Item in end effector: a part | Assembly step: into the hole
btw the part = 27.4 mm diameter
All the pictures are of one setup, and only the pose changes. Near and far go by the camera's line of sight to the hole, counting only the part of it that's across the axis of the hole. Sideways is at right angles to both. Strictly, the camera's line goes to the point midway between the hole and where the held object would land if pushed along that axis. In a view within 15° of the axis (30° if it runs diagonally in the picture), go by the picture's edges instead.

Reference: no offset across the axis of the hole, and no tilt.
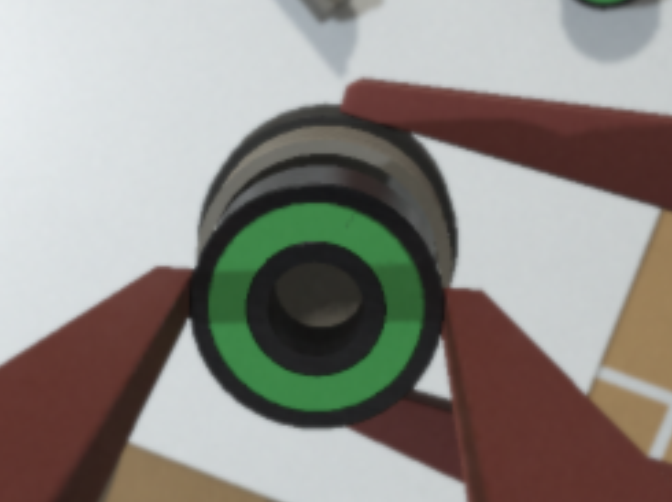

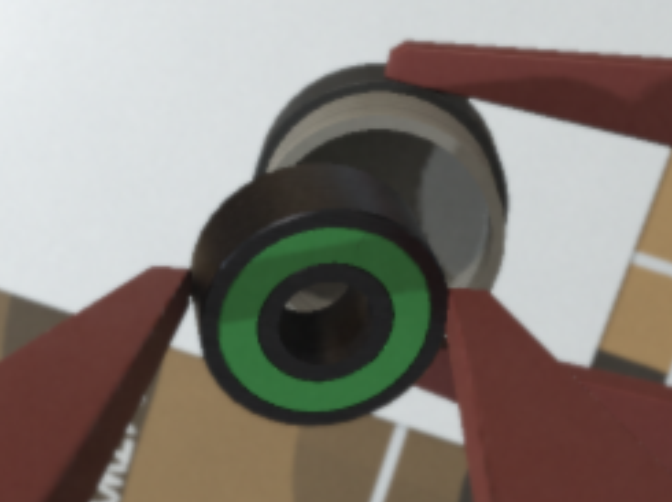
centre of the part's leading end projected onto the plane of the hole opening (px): (313, 239)
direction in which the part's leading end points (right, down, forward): [-0.16, -0.50, 0.85]

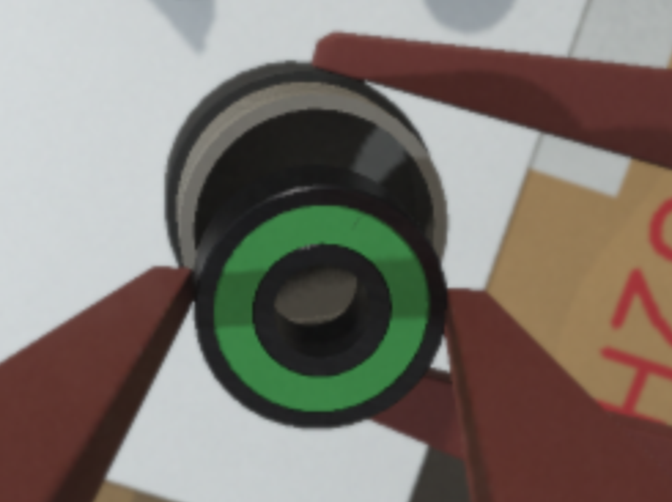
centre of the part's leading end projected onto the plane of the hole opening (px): (311, 280)
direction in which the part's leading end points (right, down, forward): [-0.09, -0.29, 0.95]

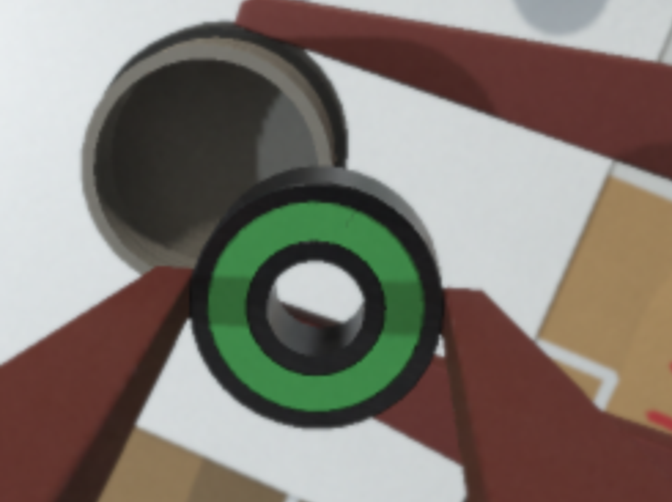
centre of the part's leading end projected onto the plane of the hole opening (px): (325, 259)
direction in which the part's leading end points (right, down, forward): [0.07, -0.25, 0.97]

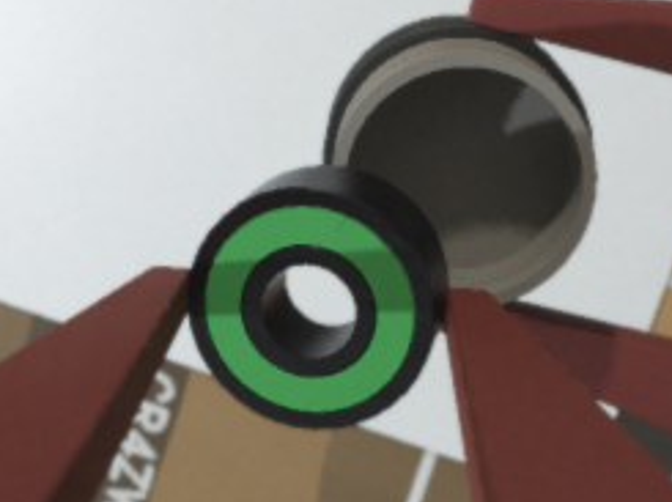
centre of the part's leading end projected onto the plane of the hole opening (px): (332, 264)
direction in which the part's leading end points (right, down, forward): [0.23, -0.29, 0.93]

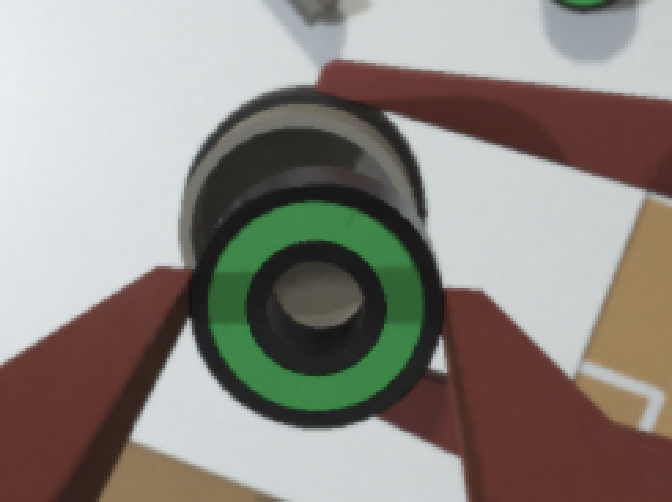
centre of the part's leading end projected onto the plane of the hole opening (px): (326, 250)
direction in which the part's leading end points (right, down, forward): [0.06, -0.24, 0.97]

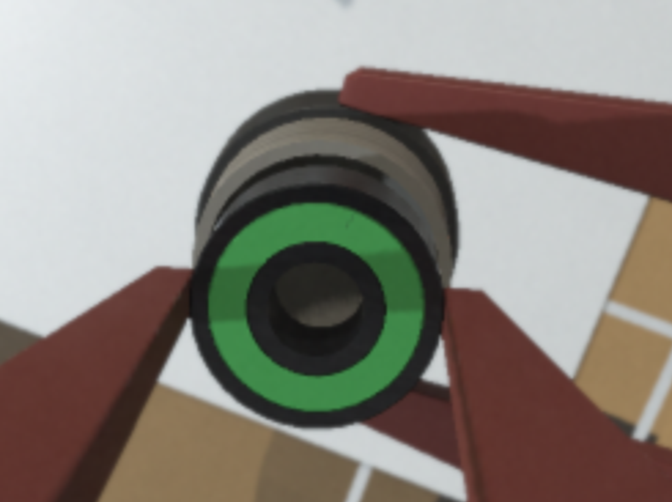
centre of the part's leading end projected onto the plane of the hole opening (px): (322, 268)
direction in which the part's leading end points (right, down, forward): [0.06, -0.26, 0.97]

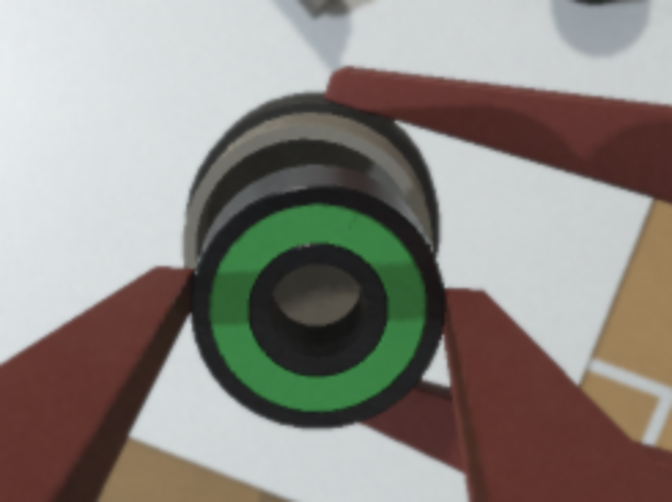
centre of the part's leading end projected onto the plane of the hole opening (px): (320, 259)
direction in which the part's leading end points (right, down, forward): [0.00, -0.28, 0.96]
